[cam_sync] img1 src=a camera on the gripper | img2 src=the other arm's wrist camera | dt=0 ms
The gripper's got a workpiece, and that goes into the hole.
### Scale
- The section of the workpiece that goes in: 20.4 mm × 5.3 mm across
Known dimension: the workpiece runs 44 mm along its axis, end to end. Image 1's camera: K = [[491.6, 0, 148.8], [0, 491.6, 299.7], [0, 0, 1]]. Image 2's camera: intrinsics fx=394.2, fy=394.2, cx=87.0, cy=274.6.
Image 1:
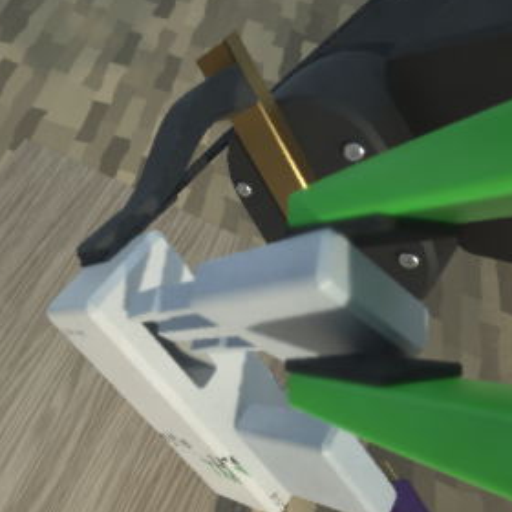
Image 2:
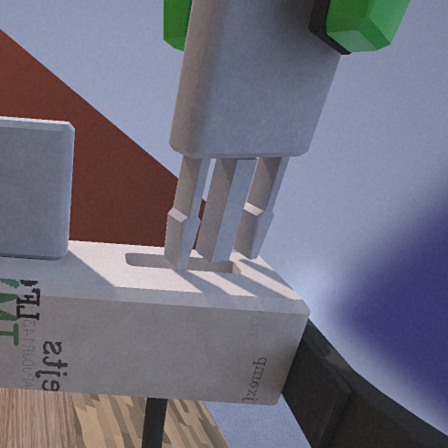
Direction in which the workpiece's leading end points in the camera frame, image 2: [-0.07, 0.86, 0.50]
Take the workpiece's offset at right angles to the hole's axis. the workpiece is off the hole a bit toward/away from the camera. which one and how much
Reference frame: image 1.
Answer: toward, 4.1 mm
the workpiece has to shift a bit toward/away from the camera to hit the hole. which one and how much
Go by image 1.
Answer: away, 4.1 mm
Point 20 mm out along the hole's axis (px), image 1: (250, 344)
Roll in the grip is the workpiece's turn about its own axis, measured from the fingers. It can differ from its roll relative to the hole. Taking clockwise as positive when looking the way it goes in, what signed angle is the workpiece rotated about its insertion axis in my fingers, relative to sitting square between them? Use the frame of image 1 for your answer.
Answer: 24.5°
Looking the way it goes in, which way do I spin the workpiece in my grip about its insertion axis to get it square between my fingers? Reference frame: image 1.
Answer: Counterclockwise
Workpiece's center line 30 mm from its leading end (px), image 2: (255, 86)
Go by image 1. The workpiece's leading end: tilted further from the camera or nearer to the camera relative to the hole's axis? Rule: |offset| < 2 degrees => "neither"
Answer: Nearer
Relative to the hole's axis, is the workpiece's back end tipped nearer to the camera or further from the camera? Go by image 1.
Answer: Further
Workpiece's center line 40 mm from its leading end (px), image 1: (357, 299)
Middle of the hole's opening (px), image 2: (181, 262)
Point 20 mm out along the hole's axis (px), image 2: (202, 156)
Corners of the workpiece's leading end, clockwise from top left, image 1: (133, 293), (203, 330), (197, 354), (125, 318)
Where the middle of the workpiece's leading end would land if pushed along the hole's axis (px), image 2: (209, 264)
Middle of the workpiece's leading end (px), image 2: (211, 257)
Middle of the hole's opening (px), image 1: (179, 343)
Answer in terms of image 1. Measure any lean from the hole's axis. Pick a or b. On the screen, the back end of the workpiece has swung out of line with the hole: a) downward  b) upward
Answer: b
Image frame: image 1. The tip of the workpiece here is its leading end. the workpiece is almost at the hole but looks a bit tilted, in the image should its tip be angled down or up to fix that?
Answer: its tip should be angled up.
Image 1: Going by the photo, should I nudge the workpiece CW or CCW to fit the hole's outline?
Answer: Nudge it 21.9° CW.
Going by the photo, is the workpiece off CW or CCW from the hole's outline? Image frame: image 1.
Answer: It's off 21.9° CCW.
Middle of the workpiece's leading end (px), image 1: (166, 325)
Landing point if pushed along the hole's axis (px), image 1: (162, 325)
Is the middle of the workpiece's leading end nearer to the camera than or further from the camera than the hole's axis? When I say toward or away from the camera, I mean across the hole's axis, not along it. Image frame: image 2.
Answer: Further
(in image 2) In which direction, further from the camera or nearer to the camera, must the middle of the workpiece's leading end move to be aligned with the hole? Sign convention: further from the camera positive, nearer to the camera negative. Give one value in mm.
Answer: -1.9
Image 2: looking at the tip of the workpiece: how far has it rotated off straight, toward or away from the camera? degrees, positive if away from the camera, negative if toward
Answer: +4.8°
